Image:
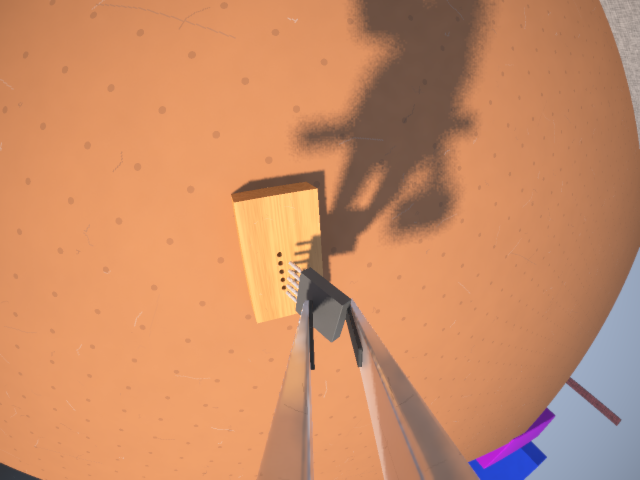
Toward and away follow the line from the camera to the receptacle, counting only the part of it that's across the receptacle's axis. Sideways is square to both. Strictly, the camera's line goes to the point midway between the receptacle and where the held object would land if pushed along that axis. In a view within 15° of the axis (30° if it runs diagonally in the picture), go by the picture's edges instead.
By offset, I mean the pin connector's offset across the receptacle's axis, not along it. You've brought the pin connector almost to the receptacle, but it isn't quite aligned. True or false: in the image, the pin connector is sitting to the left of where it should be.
False

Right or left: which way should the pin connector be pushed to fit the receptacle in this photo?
It should be pushed to the left.

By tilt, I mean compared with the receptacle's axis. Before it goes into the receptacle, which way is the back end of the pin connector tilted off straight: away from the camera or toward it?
The back end is tilted 24° away from the camera.

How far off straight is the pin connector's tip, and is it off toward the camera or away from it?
24°, toward the camera

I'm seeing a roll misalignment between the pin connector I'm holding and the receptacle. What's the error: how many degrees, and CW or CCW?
4° CW

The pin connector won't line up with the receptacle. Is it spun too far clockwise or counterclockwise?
It's spun 4° too far clockwise.

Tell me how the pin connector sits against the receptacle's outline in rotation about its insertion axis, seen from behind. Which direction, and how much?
Clockwise, 4 degrees

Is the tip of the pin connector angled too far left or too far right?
Too far left

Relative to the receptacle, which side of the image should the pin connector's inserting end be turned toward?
Right
